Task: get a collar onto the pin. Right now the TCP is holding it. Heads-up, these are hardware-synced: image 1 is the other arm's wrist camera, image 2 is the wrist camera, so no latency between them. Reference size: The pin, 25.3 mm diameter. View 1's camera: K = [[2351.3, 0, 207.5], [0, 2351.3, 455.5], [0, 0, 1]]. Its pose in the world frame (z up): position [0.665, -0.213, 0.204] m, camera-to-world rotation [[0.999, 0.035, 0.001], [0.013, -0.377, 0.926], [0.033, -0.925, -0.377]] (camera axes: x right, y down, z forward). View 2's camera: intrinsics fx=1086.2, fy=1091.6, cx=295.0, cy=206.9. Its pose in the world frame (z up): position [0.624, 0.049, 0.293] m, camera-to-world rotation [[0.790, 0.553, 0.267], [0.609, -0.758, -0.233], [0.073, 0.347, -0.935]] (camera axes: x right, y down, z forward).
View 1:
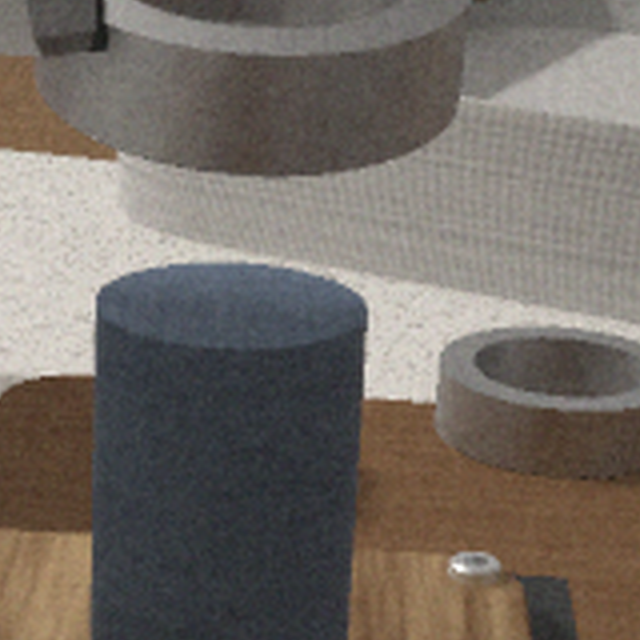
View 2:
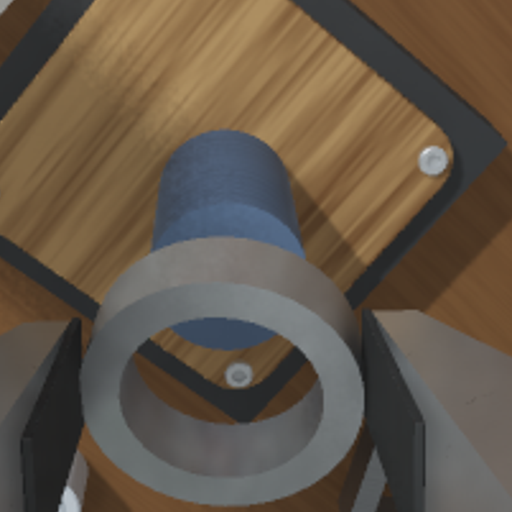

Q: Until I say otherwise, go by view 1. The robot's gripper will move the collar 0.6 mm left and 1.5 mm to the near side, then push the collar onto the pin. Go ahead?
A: No. That move goes the wrong way. Swing the collar's rear end 11° to the far side, pivoting on its leading end. Move the collar 0.6 mm left and 1.5 mm to the far side. Then slide it straight on.
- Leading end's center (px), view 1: x=247, y=82
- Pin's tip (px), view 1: x=231, y=303
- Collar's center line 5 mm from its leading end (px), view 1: x=250, y=30
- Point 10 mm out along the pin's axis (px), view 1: x=235, y=198
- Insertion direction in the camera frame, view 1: [-0.03, 0.93, 0.38]
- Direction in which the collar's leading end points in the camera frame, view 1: [-0.06, 0.83, 0.55]
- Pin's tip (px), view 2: x=228, y=278
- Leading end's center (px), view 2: x=227, y=350
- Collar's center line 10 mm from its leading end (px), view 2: x=221, y=396
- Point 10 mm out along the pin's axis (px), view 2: x=229, y=306
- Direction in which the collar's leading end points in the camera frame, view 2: [0.02, -0.50, 0.87]
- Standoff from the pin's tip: 21.1 mm
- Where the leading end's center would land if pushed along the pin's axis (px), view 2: x=225, y=287
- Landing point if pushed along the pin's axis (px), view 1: x=238, y=308
